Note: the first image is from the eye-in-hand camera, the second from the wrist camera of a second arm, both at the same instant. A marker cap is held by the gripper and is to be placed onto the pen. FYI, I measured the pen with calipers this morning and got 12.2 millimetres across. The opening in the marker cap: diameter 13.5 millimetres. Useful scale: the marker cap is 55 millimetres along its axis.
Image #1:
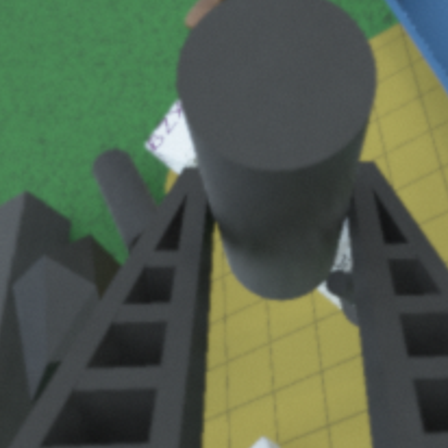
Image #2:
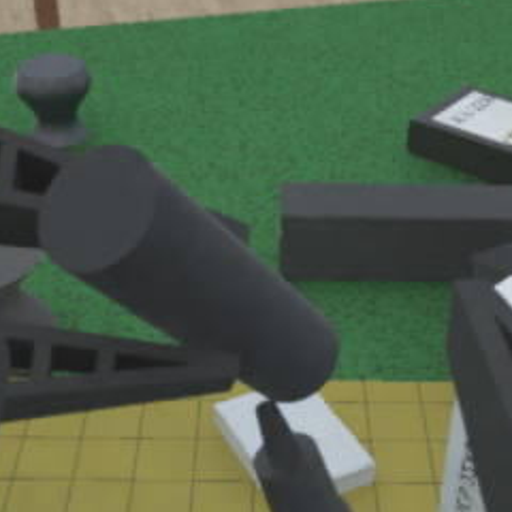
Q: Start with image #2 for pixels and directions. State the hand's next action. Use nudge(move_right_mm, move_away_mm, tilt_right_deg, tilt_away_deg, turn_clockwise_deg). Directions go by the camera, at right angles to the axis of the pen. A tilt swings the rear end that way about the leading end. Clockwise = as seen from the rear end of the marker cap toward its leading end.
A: nudge(-6.8, -2.0, 16, 30, 0)
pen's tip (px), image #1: (336, 282)
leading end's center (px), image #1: (281, 245)
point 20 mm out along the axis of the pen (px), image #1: (253, 255)
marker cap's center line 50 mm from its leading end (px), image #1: (277, 102)
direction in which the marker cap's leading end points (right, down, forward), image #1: [-0.02, 0.32, 0.95]
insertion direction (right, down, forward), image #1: [0.54, 0.27, 0.80]
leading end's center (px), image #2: (292, 354)
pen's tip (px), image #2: (265, 407)
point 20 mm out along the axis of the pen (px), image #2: (224, 305)
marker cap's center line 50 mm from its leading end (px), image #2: (121, 226)
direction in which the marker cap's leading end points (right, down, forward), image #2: [0.42, 0.34, 0.84]
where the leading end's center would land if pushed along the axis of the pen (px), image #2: (303, 384)
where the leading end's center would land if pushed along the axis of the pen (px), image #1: (304, 253)
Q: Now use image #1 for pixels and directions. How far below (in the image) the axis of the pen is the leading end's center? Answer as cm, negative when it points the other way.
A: -0.25
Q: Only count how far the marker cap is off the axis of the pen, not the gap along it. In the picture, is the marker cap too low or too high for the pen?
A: It's too high in the picture.
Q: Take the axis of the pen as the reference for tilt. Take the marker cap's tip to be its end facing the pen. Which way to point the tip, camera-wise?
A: Toward the camera.
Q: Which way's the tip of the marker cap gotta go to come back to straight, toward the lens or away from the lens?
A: Toward
